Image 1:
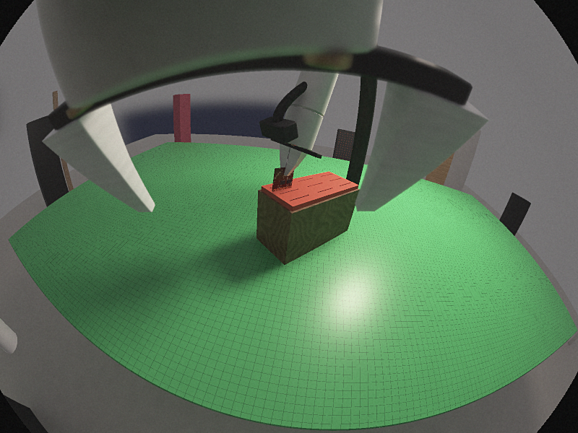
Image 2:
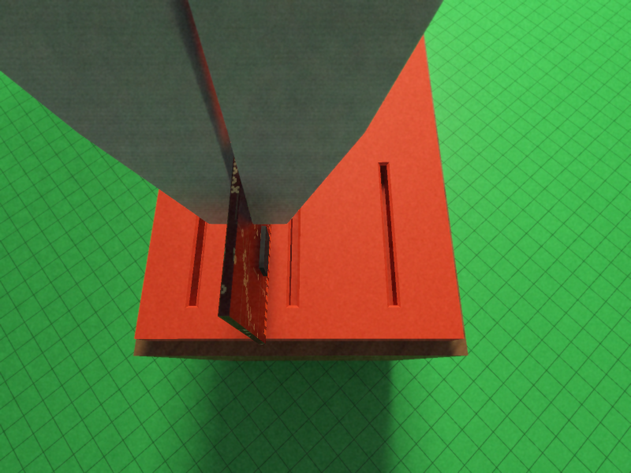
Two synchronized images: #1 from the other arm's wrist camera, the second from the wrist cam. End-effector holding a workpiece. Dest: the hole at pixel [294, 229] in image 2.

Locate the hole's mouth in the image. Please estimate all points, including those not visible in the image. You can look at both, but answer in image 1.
(288,191)

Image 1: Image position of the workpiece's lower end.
(281,189)

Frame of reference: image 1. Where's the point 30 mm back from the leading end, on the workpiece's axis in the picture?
(284,172)

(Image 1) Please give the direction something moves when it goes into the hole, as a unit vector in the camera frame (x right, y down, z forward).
[-0.10, 0.84, 0.54]

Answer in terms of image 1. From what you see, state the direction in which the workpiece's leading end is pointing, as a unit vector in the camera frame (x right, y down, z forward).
[-0.14, 0.84, 0.52]

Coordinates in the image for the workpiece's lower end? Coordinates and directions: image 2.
(266,262)

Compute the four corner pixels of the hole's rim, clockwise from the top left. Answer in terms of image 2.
(292,164), (299,164), (296,305), (288,305)

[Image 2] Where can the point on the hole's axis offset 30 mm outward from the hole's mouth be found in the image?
(284,175)

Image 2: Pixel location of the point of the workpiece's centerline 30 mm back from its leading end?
(245,210)

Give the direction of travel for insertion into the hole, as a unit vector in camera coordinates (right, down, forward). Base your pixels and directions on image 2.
[0.01, 0.34, 0.94]

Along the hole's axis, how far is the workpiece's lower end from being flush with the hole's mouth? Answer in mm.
2.6 mm

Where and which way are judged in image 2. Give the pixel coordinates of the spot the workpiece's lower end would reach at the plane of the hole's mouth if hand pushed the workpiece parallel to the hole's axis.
(268,265)

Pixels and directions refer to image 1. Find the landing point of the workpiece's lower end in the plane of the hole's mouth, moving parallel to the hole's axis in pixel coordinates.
(281,190)

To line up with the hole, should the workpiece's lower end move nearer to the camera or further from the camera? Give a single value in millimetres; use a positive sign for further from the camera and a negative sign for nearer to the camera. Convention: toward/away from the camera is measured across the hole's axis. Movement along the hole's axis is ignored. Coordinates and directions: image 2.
7.2

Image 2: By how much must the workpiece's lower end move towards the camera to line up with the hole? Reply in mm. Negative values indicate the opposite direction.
-7.2

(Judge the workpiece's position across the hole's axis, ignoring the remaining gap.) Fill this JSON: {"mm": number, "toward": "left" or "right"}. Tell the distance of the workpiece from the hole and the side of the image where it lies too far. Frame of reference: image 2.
{"mm": 9.6, "toward": "left"}

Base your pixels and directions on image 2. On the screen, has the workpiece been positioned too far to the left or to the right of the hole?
It has been positioned too far to the left.

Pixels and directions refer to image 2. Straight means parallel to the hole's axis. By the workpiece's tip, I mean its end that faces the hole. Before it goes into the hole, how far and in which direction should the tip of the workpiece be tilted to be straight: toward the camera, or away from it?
2.0° away from the camera

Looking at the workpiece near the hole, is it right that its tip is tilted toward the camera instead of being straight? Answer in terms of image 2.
Yes

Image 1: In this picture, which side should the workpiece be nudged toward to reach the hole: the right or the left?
It should be nudged toward the right.

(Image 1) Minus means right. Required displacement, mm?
-11.8 mm
